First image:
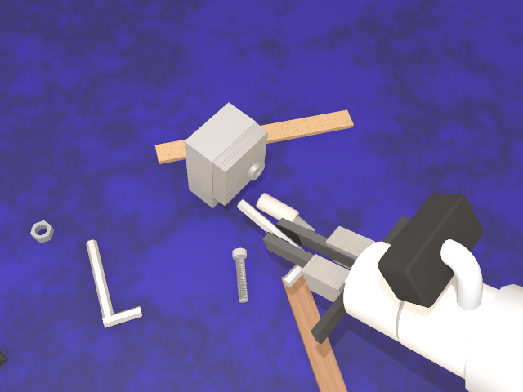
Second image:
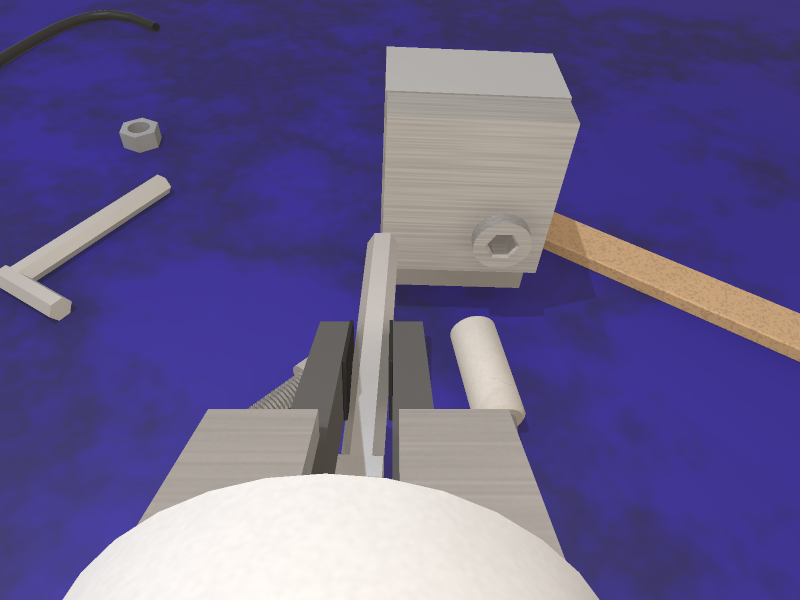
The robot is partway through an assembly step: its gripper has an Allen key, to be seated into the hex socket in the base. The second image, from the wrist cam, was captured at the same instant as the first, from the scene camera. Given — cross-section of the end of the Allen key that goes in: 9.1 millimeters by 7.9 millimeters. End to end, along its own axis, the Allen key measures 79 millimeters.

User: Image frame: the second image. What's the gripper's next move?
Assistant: Tilt the Allen key's back end 3° right, pivoting on its leading end. Twist it 2° clockwise, as seen from its back end. Move the Allen key 36 mm right and 17 mm to the far side. Then guide it straight in.
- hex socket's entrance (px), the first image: (258, 172)
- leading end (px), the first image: (240, 203)
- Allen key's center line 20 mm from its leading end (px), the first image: (257, 218)
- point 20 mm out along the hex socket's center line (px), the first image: (275, 185)
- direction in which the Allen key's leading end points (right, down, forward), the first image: [-0.74, -0.61, 0.29]
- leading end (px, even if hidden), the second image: (383, 242)
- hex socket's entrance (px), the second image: (502, 246)
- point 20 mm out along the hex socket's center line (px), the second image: (511, 290)
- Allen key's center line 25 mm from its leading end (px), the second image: (377, 303)
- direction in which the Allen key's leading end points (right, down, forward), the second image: [0.05, -0.72, 0.69]
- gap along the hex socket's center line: 12 mm
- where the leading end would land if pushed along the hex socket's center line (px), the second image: (383, 216)
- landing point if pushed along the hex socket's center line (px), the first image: (229, 194)
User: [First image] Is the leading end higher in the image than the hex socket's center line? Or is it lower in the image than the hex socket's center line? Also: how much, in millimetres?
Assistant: 30 mm lower
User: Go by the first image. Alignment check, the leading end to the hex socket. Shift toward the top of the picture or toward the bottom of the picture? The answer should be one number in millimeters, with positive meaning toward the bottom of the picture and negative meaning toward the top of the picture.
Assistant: -30
